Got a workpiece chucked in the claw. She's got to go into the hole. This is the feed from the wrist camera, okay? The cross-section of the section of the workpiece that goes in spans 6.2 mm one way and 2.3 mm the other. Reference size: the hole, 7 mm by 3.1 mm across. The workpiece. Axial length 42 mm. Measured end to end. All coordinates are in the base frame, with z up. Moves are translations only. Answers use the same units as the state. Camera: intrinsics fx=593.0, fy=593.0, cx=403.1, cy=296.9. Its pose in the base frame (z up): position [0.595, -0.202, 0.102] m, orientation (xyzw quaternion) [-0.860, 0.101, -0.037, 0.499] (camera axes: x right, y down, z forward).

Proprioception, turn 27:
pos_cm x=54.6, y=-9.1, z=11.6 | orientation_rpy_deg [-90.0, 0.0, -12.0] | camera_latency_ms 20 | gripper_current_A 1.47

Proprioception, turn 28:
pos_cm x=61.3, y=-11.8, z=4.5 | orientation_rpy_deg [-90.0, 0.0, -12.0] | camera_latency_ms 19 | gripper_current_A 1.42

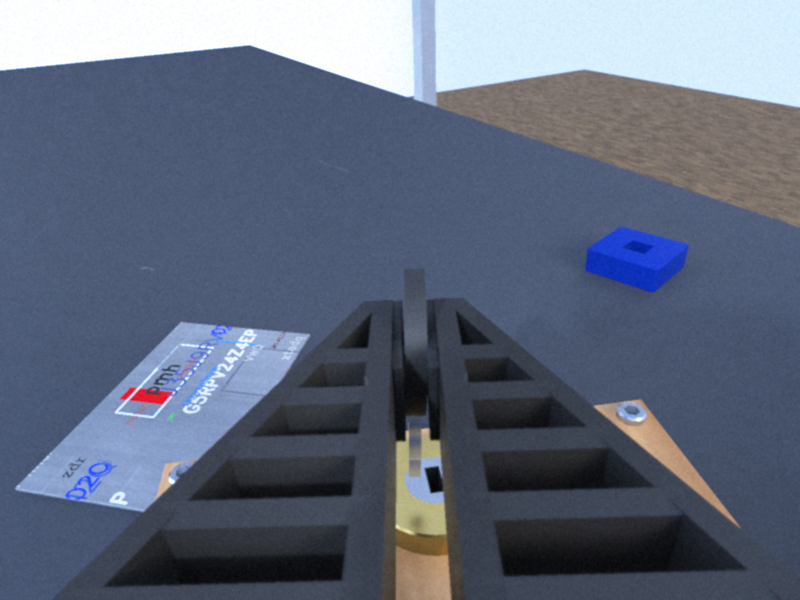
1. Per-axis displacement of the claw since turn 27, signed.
x=6.7, y=-2.7, z=-7.1
